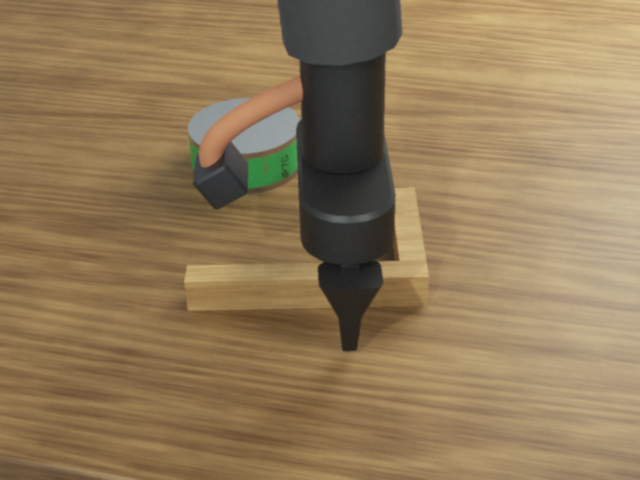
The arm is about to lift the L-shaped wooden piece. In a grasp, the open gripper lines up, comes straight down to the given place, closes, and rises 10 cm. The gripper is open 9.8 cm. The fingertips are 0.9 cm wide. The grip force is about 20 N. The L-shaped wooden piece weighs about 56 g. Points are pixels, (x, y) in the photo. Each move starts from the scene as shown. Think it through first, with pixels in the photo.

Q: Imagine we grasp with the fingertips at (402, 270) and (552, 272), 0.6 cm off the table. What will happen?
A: Way in: a finger hits the L-shaped wooden piece at (401, 253).
Answer: A finger hits the L-shaped wooden piece on the way in.

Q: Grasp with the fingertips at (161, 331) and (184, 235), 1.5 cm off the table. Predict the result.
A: Way in: clear.
Between the pads: nothing. They close 0.4 cm to the side of it.
Answer: The fingers miss it, and close on air.
